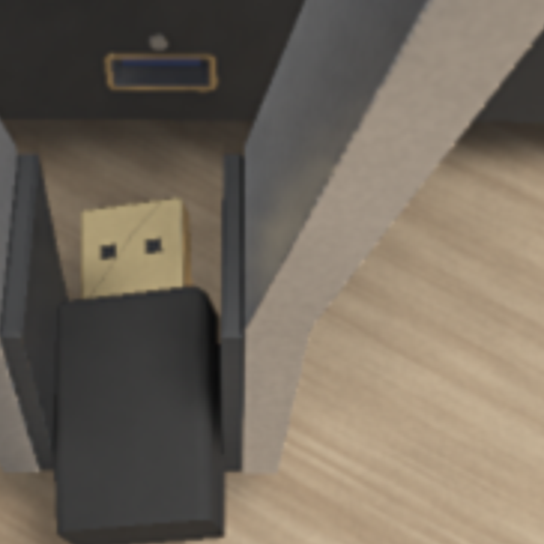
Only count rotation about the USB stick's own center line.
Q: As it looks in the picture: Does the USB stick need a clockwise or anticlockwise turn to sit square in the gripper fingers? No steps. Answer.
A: clockwise
